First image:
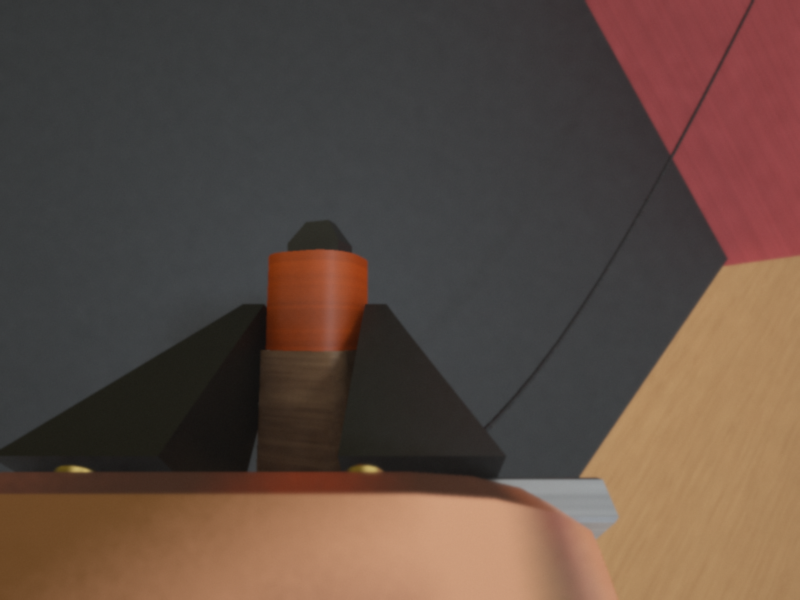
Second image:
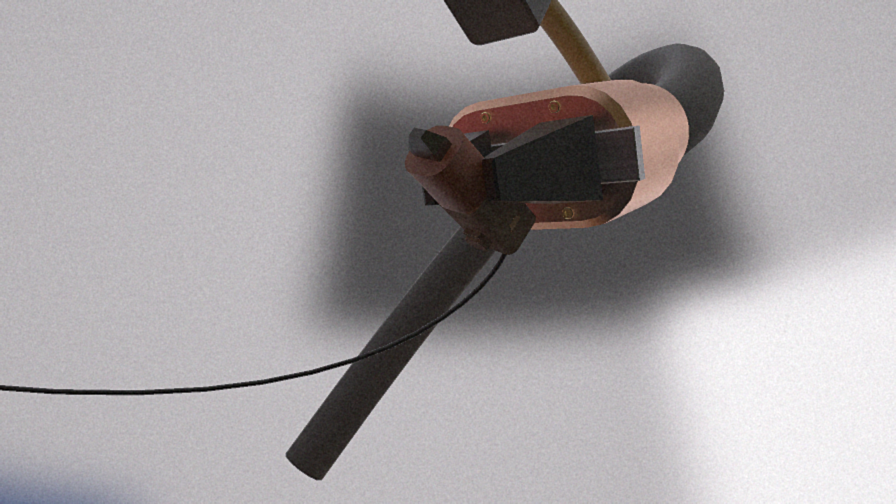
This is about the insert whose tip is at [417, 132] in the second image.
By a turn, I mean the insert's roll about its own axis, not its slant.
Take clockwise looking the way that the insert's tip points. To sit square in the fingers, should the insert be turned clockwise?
Yes

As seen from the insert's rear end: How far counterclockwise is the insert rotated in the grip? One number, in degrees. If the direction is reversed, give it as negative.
17

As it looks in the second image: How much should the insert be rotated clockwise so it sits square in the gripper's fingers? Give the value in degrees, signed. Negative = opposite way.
-17
